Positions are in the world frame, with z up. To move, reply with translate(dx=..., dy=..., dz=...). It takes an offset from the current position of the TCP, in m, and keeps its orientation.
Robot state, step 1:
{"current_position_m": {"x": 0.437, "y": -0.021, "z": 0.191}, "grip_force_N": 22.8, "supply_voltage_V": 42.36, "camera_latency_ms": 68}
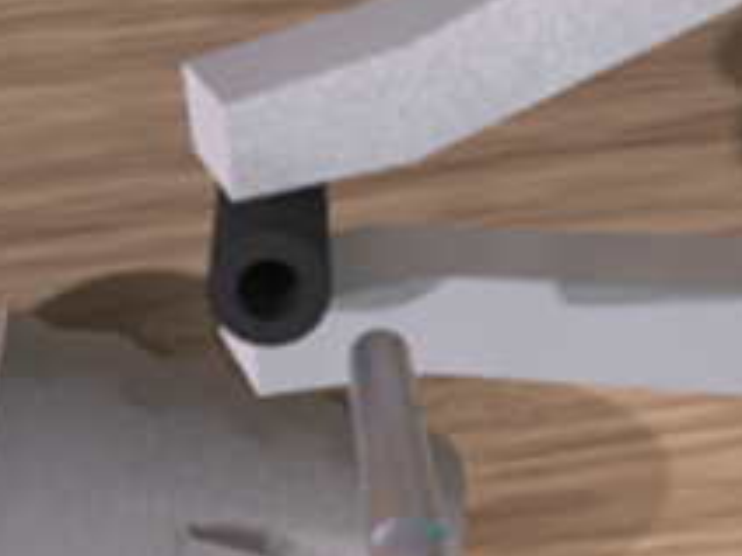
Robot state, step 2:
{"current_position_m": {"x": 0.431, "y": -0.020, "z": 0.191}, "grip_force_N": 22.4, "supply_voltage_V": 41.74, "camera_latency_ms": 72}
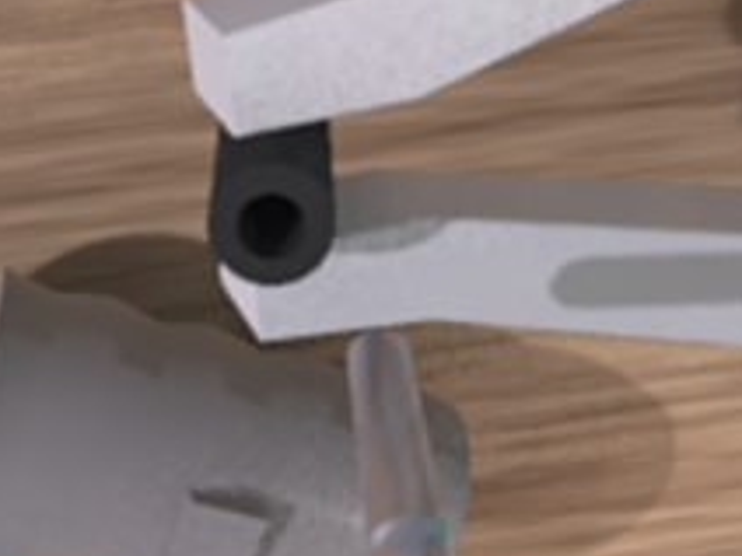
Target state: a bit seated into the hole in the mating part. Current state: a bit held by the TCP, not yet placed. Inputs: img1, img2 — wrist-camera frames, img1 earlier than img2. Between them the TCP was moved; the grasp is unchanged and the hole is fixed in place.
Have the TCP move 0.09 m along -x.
translate(dx=-0.090, dy=0.000, dz=0.000)
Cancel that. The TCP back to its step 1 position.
translate(dx=0.006, dy=-0.001, dz=0.000)
